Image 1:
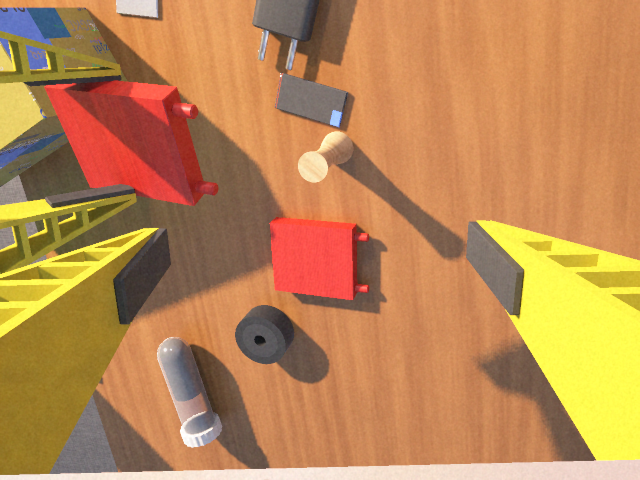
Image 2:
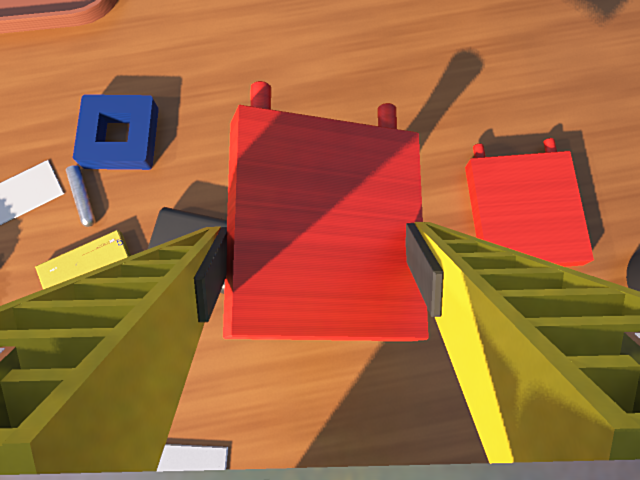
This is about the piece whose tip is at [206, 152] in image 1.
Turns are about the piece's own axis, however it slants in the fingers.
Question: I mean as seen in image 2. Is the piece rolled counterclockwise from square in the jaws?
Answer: No
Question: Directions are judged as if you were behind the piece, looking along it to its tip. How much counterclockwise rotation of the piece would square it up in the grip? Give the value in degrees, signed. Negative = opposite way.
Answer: +20
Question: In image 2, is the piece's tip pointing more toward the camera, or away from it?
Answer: Away
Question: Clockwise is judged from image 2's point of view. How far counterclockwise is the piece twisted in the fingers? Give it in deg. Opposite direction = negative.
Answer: -20
